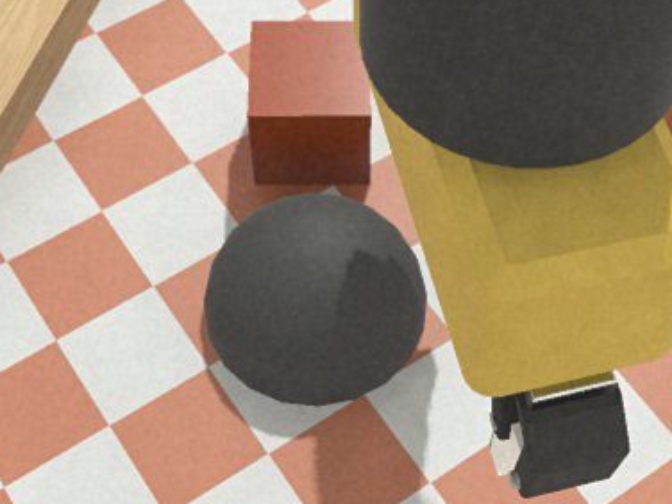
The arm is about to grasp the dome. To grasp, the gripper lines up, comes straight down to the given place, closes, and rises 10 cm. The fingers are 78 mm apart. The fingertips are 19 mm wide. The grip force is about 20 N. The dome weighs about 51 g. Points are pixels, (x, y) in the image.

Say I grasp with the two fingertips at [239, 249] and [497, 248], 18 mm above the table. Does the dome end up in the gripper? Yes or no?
No
